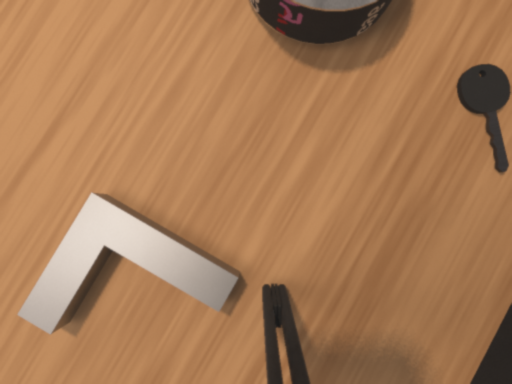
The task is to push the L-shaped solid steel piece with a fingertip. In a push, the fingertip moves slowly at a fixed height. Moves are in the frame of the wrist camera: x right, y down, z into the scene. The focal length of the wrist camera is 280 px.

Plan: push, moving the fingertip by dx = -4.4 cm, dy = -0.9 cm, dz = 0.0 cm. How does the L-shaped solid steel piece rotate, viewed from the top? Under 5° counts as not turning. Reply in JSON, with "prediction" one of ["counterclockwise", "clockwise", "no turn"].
{"prediction": "no turn"}

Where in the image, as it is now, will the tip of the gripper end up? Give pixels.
(188, 275)

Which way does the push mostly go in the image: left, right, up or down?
left

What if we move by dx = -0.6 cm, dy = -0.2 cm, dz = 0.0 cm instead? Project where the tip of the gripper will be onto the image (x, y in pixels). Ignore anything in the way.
(262, 288)
